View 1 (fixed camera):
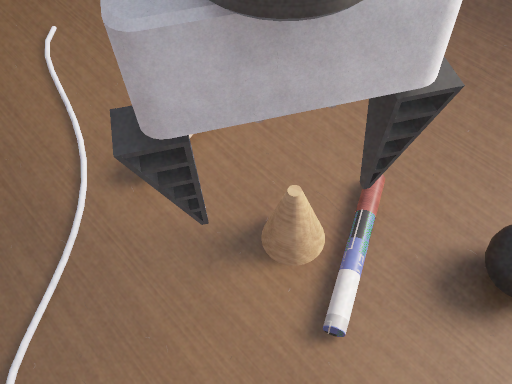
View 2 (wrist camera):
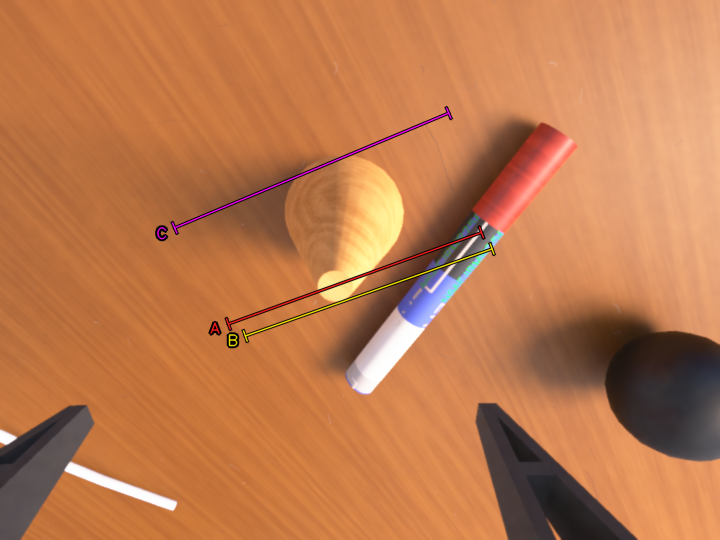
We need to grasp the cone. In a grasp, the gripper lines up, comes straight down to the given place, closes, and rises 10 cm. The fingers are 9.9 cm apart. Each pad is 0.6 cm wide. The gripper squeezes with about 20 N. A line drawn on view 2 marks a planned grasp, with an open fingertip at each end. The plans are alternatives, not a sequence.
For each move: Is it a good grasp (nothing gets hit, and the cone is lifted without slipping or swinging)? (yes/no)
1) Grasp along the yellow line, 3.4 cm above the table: no
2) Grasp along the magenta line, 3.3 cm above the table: no
